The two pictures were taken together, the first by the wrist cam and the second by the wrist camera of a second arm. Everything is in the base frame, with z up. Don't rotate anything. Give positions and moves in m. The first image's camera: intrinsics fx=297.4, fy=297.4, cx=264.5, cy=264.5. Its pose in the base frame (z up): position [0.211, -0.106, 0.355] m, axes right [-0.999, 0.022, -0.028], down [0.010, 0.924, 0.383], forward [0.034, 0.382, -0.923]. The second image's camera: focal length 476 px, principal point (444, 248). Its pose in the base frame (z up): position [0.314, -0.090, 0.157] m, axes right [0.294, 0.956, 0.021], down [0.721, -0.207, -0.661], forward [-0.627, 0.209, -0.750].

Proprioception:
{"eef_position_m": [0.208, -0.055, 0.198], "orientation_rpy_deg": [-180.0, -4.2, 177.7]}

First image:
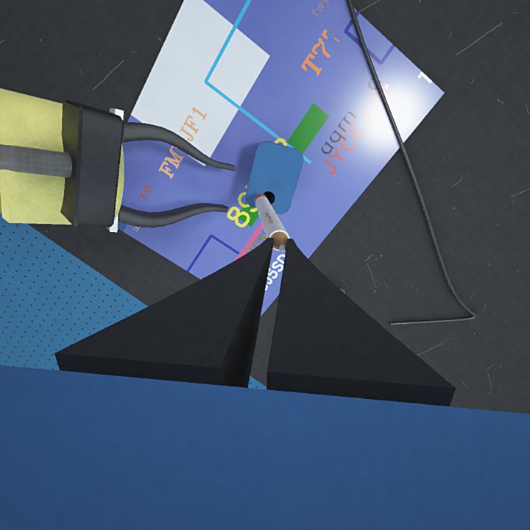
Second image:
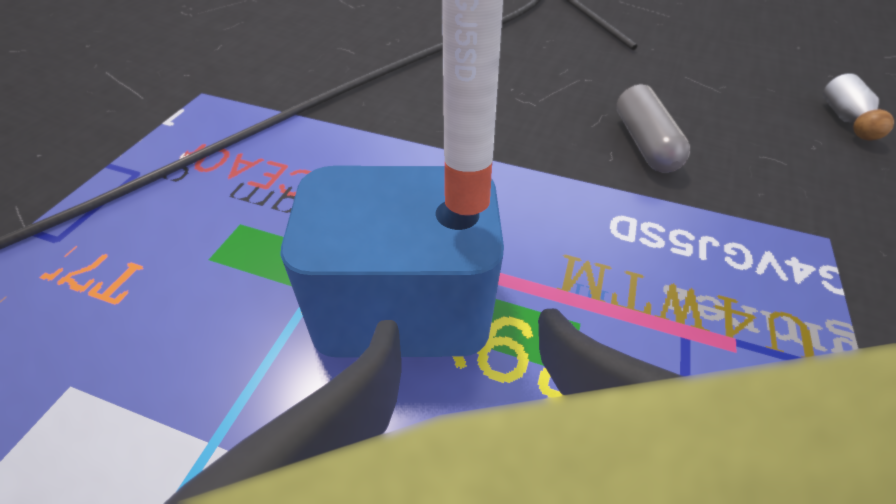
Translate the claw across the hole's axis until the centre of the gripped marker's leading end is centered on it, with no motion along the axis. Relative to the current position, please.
[-0.007, 0.000, 0.000]
